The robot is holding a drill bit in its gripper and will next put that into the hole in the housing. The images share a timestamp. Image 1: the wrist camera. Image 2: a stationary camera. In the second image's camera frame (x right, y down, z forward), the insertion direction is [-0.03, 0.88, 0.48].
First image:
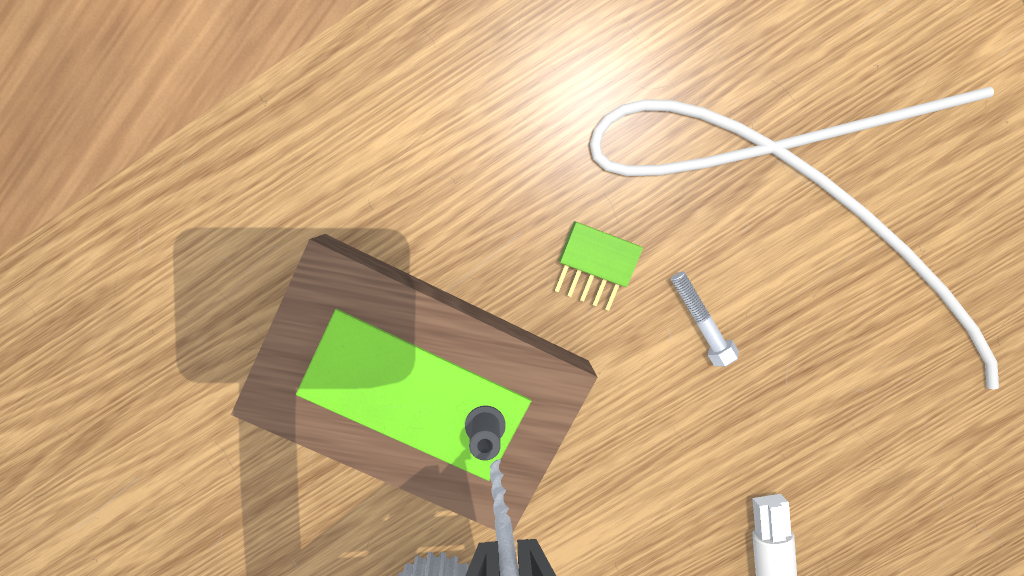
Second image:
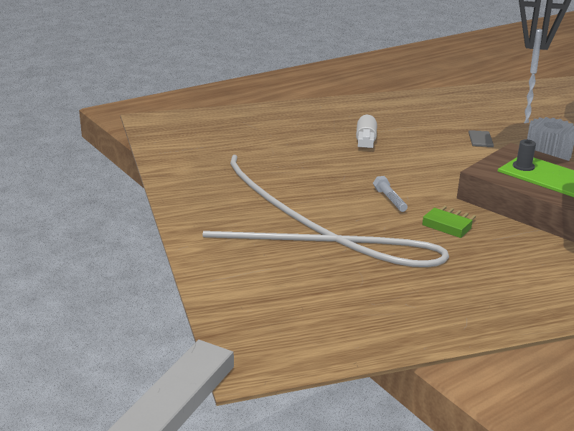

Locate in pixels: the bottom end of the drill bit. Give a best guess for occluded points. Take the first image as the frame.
(495, 463)

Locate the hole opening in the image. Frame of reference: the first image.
(484, 446)

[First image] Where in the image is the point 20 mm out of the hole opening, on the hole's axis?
(484, 476)

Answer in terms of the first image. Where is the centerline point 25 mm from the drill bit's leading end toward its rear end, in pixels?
(500, 503)

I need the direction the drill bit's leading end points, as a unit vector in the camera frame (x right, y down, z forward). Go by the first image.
[-0.08, -0.13, 0.99]

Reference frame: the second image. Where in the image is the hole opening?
(528, 142)

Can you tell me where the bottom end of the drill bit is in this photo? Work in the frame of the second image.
(526, 122)

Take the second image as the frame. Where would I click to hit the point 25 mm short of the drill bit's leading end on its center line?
(531, 85)

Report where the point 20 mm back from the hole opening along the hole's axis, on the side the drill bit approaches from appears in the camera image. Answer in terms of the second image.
(533, 113)

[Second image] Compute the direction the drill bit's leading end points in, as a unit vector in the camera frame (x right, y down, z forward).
[0.03, 0.86, 0.51]

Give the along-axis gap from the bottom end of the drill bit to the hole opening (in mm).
14 mm

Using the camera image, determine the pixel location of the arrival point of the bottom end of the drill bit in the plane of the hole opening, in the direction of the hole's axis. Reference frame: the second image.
(522, 142)

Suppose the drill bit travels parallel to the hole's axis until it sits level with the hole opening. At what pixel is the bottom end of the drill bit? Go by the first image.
(494, 444)

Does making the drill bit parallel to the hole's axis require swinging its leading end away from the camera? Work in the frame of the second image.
No

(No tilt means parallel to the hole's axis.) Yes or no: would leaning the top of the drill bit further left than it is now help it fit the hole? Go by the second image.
no
